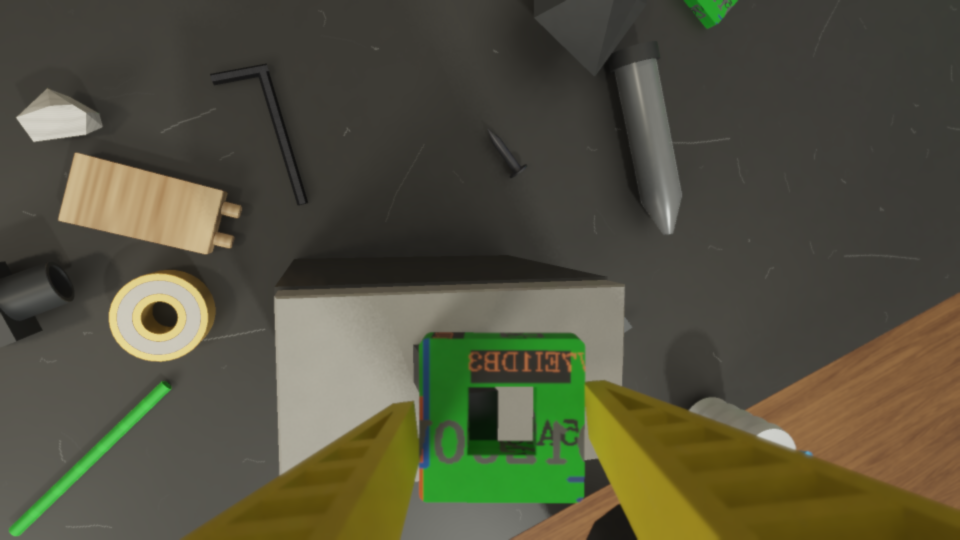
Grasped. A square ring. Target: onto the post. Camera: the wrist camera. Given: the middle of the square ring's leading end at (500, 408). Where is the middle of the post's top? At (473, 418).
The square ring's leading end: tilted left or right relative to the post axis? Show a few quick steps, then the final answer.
Leading end at (500, 408)
10 mm back along its center line: (502, 422)
If it were straight, that would be at (514, 424)
The difference has a component of 12.1 px left
At about 4.44 px/mm, that's 12.1 / 4.44 = 2.7 mm
Its back end leans asin(2.7 / 10) = 16° that way, so its leading end points right
Final answer: right
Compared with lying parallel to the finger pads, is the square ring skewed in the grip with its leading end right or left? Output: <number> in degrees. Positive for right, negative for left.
0
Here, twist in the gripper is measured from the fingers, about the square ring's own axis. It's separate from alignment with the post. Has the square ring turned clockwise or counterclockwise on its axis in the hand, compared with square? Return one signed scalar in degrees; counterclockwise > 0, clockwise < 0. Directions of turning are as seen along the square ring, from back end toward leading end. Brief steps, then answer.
Across its leading end, its midline runs from (423, 408) to (577, 408)
Square in the fingers, that would run from (424, 417) to (577, 400)
So it's rolled about 7° clockwise
Final answer: -7
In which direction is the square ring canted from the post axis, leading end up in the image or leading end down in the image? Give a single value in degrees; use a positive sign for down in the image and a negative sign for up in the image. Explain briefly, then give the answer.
Leading end at (500, 408)
10 mm back along its center line: (502, 422)
If it were straight, that would be at (514, 424)
The difference has a component of 2.4 px up in the image
At about 4.52 px/mm, that's 2.4 / 4.52 = 0.5 mm
Its back end leans asin(0.5 / 10) = 3° that way, so its leading end points down in the image
Final answer: +3
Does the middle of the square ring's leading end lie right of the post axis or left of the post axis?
right
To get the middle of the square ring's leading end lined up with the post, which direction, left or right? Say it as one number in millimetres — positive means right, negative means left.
-5.1
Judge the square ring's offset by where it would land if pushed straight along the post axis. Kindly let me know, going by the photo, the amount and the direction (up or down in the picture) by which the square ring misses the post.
Up, 3.9 mm
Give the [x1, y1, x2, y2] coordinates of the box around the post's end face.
[447, 390, 498, 446]
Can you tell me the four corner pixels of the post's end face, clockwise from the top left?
(447, 395), (498, 390), (498, 441), (447, 446)
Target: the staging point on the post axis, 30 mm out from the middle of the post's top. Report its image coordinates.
(513, 474)
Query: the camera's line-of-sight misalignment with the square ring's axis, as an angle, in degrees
17
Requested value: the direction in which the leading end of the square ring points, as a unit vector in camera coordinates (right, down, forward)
[0.00, -0.04, 1.00]
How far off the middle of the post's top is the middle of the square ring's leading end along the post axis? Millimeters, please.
5.7 mm
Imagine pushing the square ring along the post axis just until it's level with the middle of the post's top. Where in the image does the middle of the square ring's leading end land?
(493, 400)
